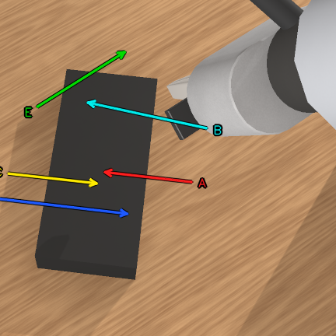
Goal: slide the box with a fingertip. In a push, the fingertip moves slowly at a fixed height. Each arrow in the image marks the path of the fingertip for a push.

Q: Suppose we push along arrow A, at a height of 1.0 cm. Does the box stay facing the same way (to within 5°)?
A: Yes.
